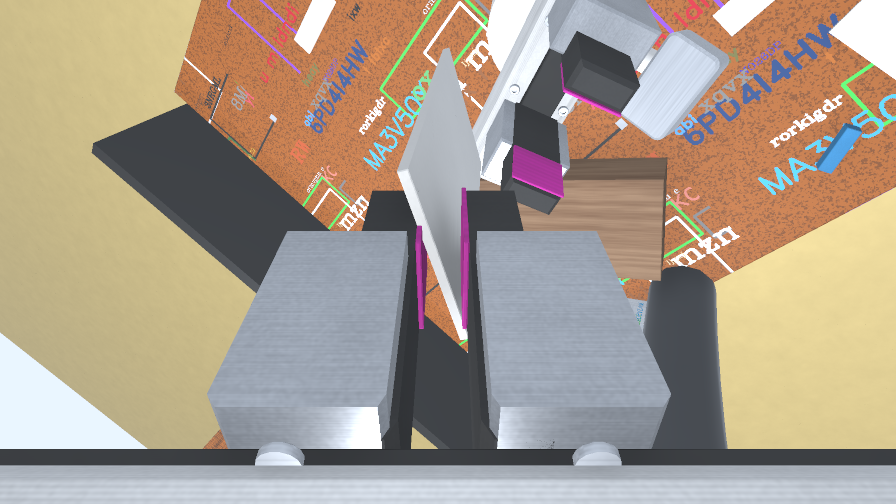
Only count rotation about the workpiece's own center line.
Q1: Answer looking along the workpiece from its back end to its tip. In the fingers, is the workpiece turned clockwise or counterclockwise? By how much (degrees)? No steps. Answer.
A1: counterclockwise, 16°
